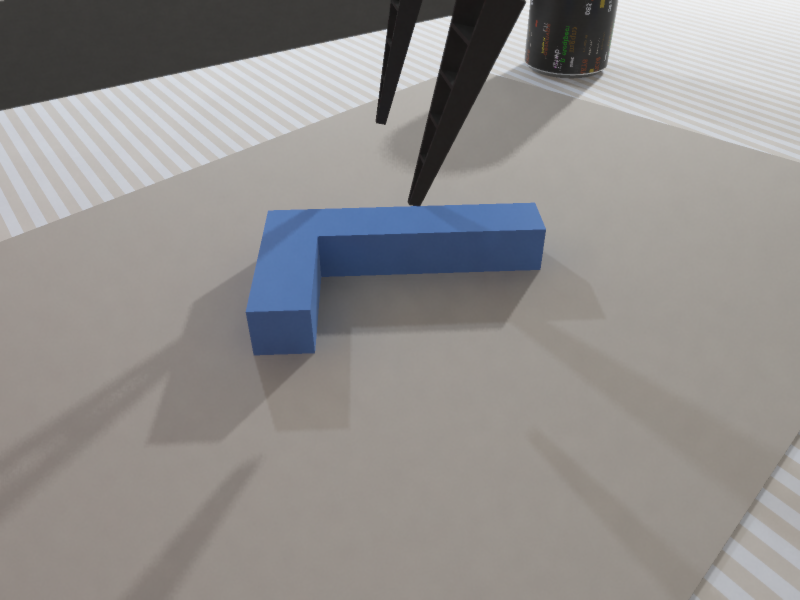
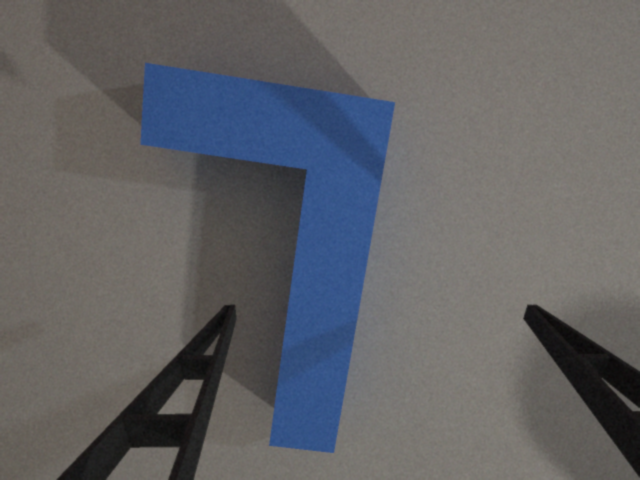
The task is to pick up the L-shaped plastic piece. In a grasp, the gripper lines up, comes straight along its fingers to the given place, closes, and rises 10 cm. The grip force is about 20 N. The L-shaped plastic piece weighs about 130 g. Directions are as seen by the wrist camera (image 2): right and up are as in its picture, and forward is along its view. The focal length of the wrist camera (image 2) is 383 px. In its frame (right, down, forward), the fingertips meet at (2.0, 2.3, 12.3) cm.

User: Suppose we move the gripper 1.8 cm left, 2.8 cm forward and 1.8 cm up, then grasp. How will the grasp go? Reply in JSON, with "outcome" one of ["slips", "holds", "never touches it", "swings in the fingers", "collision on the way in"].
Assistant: {"outcome": "holds"}

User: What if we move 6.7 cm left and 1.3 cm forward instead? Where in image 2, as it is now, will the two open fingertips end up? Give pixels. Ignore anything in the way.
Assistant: (53, 304) and (318, 304)
